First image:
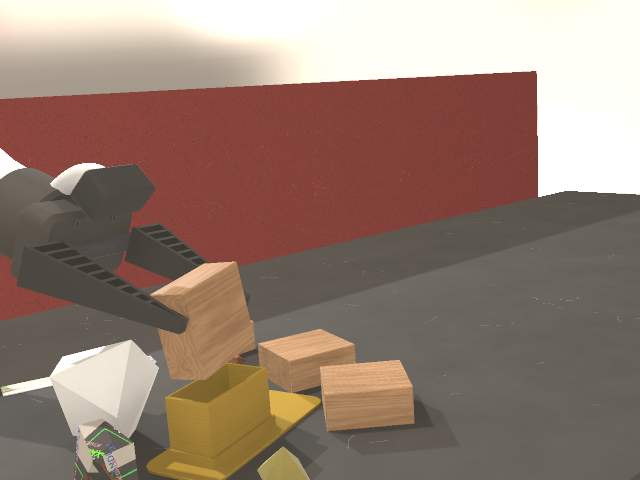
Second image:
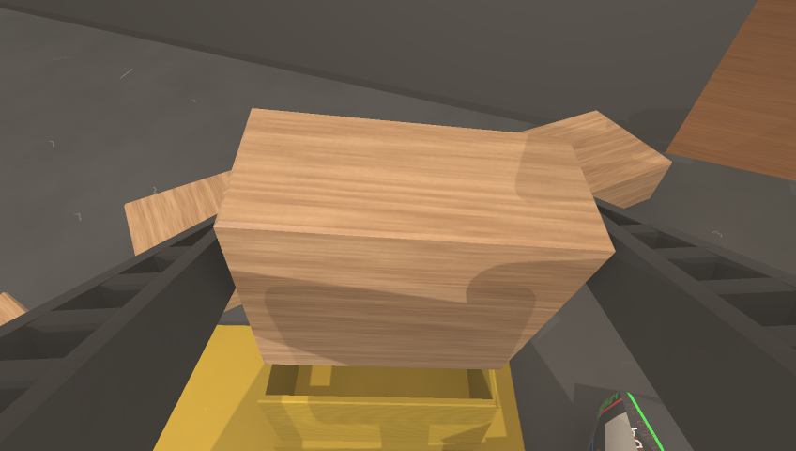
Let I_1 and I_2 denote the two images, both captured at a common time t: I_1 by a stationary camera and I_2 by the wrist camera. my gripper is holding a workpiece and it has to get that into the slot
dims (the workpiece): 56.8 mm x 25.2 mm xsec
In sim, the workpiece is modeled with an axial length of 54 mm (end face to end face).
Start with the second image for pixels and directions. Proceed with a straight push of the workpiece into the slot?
No. Tilt the workpiece's top 6° left and 6° farther from the camera, pivoting on its bottom. Twist it 2° clockwise, as seen from its top. Move the workpiece 1 mm left. Then slide it straight in.
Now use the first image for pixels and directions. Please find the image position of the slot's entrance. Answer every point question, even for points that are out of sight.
(217, 381)
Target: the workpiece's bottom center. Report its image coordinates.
(214, 359)
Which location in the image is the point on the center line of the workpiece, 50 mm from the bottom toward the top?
(195, 283)
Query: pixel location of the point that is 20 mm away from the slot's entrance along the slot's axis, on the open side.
(215, 350)
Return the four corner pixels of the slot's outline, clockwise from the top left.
(169, 396), (227, 363), (263, 368), (207, 402)
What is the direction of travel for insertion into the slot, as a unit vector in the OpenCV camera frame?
[0.07, 0.98, 0.18]
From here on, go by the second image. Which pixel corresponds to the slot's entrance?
(381, 347)
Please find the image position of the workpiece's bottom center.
(385, 319)
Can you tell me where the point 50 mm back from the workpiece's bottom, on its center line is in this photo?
(417, 188)
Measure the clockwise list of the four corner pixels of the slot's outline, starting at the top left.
(286, 302), (479, 306), (492, 399), (265, 394)
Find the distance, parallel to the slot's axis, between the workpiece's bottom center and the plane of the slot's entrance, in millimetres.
15 mm
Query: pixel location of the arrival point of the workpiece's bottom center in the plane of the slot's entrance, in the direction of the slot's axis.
(386, 346)
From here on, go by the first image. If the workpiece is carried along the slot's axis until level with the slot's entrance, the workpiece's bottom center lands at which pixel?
(217, 382)
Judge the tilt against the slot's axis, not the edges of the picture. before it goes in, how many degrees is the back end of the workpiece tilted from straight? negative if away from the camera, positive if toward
+2°
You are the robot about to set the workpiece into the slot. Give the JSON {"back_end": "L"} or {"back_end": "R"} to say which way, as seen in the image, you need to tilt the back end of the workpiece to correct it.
{"back_end": "R"}
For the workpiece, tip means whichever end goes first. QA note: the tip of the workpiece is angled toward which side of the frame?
Right
